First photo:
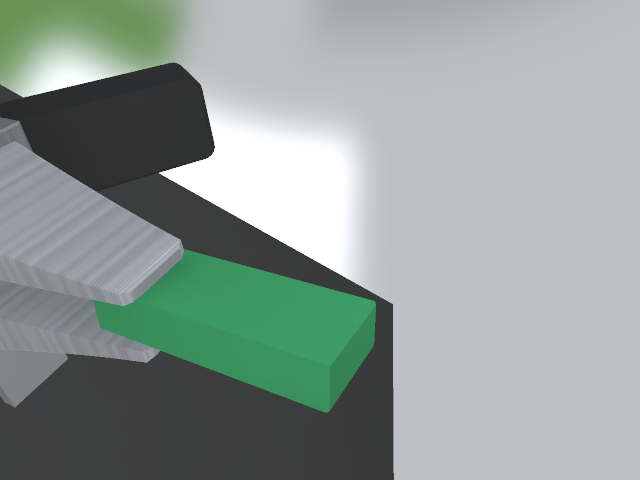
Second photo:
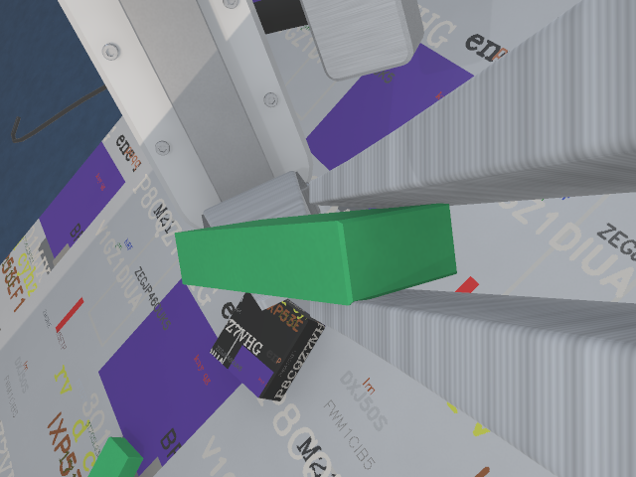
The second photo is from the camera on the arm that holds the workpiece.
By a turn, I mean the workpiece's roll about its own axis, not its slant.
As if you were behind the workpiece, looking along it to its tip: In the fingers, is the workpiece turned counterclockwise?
Yes

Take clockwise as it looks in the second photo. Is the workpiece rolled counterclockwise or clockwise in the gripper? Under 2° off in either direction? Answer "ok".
Counterclockwise

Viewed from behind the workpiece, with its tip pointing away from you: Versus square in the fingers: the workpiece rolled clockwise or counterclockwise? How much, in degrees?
Counterclockwise, 9°
